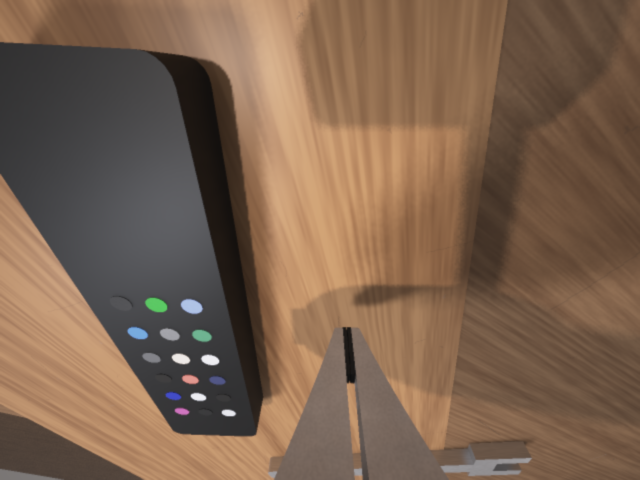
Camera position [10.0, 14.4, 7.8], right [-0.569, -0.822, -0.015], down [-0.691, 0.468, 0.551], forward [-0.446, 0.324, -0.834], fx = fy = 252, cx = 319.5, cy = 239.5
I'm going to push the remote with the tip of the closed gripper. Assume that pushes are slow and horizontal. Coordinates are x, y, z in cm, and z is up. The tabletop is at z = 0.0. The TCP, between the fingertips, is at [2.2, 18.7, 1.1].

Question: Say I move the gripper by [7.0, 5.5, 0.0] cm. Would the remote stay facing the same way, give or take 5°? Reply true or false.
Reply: false
